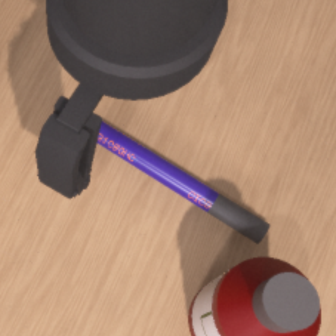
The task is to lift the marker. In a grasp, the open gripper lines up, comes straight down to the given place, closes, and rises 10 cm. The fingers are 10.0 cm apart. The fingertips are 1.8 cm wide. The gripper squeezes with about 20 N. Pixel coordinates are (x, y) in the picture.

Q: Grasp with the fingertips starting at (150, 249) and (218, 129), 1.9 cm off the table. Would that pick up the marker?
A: No
